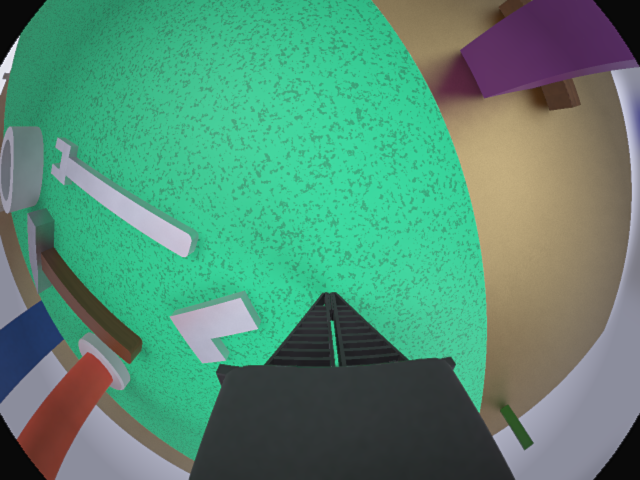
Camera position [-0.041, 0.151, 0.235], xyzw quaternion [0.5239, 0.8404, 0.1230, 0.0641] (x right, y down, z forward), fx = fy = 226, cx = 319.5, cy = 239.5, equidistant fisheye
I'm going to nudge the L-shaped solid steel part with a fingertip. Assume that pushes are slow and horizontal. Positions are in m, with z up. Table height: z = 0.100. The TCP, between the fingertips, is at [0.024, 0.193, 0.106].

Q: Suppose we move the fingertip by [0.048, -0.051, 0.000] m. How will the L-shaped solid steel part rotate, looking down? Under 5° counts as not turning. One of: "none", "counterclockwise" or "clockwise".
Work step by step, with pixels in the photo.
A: The push goes from [329, 297] to [236, 320].
In the photo, it goes mostly left.
The center of mass is at [211, 327].
The push's line passes through the center of mass.
Pushing left, through the center of mass, slides it with almost no turn.
Answer: none
